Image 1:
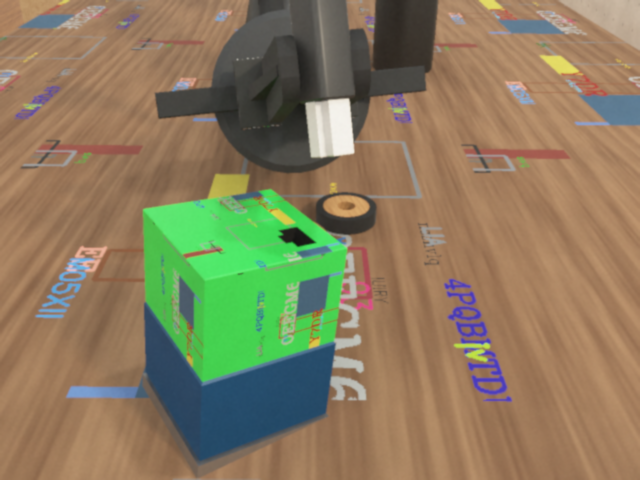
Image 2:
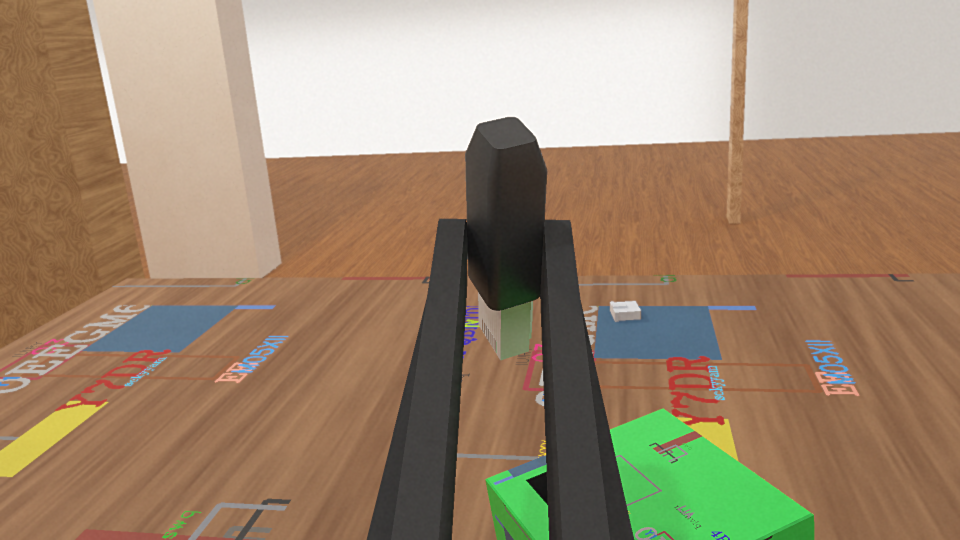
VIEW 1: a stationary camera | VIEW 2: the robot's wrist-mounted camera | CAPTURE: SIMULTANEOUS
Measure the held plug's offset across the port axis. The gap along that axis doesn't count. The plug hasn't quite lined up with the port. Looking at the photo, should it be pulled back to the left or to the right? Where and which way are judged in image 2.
It should be pulled back to the right.
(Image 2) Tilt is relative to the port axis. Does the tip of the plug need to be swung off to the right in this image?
Yes.
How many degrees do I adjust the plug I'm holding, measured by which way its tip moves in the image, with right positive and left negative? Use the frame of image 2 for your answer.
8°
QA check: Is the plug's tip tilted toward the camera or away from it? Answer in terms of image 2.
The tip is tilted 20° away from the camera.
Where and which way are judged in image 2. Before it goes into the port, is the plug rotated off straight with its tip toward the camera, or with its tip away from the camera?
It's rotated with its tip away from the camera.
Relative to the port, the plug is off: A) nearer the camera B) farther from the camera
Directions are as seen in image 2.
B
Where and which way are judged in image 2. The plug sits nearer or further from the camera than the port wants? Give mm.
Further, 11.3 mm.
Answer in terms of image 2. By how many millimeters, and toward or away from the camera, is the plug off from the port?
11.3 mm away from the camera.
